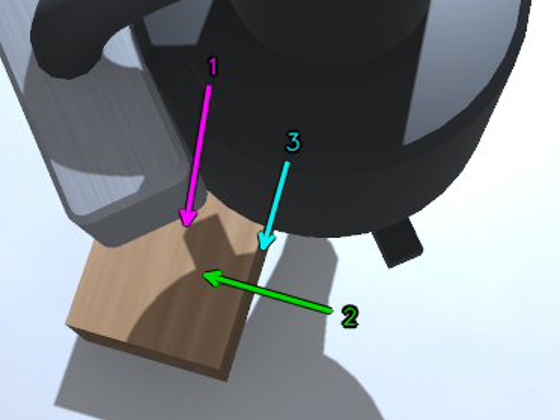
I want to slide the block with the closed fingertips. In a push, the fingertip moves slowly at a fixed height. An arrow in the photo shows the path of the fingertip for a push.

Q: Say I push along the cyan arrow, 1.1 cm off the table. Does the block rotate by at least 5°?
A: Yes.
